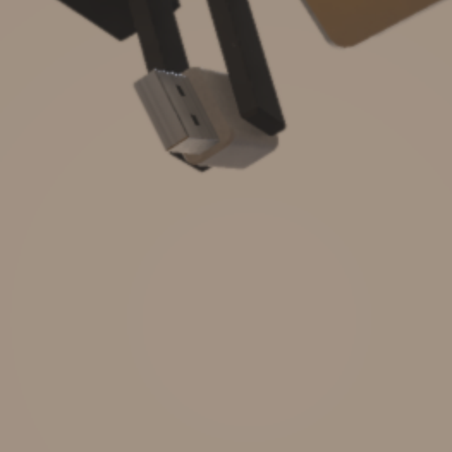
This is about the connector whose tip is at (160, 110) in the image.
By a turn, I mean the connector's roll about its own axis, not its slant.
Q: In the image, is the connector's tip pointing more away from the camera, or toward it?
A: toward
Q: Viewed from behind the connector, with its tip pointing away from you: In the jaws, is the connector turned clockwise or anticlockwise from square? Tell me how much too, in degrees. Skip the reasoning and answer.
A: clockwise, 5 degrees
